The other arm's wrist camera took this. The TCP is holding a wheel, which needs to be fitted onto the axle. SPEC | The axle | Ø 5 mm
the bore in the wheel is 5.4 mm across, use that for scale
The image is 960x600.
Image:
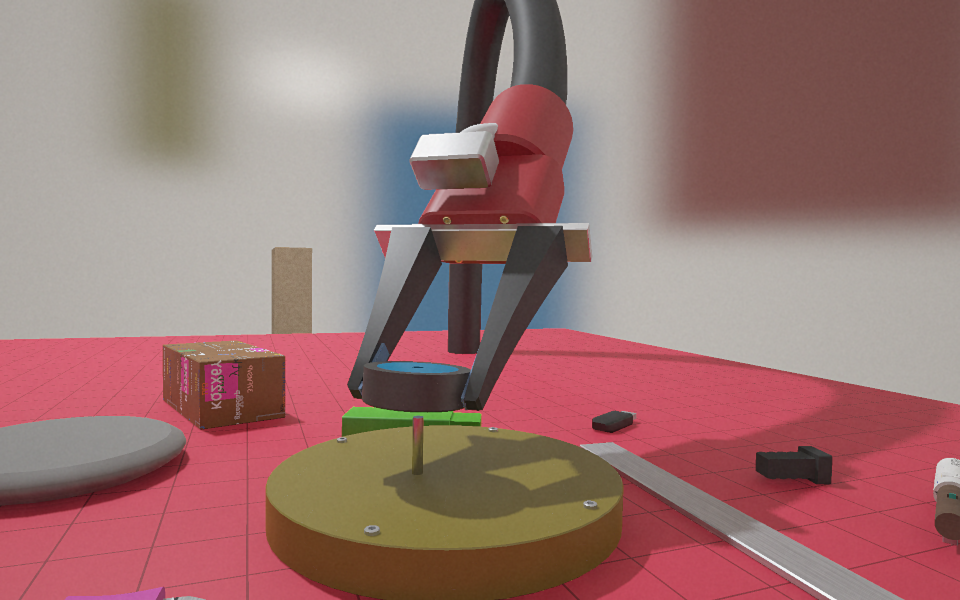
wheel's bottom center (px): (416,402)
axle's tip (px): (418,416)
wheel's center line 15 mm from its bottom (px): (417,369)
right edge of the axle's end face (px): (423,416)
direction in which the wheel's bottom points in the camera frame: [-0.06, 1.00, 0.00]
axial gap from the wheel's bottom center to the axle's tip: 0.74 cm
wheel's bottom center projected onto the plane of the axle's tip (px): (415,418)
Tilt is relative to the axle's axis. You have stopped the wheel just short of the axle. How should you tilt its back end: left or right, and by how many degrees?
Left, 2.5°
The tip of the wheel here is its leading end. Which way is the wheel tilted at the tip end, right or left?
Left
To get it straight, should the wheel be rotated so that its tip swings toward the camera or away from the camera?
Away from the camera
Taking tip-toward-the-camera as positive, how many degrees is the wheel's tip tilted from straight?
2.3 degrees
